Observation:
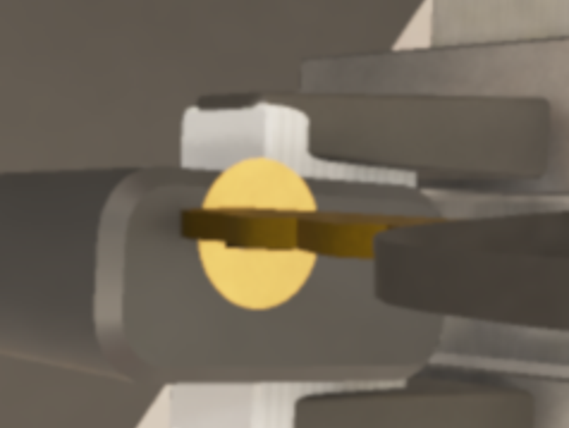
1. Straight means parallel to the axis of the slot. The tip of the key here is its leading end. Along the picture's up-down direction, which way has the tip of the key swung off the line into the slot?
Upward
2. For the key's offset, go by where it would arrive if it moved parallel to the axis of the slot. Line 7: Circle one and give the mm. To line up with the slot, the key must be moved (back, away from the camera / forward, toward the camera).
Back, away from the camera, 7 mm
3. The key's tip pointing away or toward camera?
away
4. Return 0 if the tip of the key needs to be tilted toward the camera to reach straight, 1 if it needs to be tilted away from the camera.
0
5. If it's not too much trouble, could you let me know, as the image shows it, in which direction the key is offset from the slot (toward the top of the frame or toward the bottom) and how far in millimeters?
Toward the top of the frame, 1 mm
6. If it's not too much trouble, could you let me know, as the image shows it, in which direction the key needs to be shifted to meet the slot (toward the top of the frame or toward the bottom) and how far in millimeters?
Toward the bottom of the frame, 1 mm
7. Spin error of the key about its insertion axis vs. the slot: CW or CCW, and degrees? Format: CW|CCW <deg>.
CCW 7.0
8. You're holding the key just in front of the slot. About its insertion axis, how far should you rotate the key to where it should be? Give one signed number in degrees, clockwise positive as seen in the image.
+7.0°
